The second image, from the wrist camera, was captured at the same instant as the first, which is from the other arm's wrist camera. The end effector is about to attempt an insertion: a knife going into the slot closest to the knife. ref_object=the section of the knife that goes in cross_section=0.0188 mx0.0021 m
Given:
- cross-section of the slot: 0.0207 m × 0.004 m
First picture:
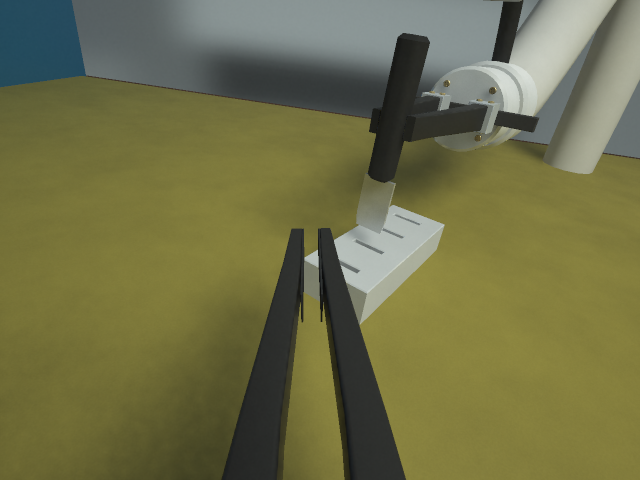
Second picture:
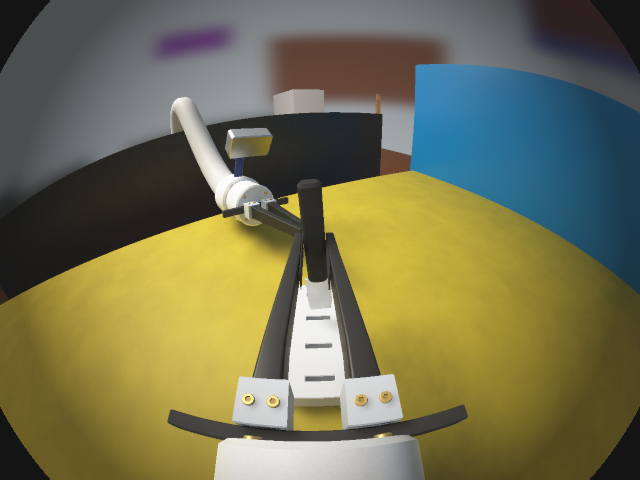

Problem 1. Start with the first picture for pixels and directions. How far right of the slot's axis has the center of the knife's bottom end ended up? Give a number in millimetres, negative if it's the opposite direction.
-2.4
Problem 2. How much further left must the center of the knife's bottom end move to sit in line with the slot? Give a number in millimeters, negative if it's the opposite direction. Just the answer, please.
-2.4
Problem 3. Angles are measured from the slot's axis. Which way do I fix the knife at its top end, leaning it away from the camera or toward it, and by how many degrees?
Away from the camera, 2°
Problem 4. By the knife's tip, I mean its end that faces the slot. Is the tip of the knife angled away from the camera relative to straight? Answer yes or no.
yes
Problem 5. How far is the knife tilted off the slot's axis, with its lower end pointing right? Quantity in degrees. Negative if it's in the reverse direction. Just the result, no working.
-1
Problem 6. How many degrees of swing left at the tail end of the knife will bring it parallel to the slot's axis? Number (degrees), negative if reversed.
1
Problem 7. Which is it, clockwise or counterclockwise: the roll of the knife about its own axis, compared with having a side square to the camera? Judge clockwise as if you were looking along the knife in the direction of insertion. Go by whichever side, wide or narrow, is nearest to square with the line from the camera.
clockwise
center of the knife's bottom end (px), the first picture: (368, 228)
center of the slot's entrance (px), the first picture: (368, 245)
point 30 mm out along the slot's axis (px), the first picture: (377, 202)
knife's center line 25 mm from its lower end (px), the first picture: (377, 191)
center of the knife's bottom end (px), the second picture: (320, 308)
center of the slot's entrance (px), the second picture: (318, 317)
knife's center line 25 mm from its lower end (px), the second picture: (318, 286)
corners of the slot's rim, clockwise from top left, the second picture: (306, 316), (330, 315), (330, 319), (306, 319)
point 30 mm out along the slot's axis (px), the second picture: (317, 293)
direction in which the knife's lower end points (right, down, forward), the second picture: [0.07, 0.86, 0.51]
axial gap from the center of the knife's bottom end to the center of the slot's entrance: 11.9 mm
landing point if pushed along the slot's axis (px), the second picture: (321, 317)
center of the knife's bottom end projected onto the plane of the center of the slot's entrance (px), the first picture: (364, 244)
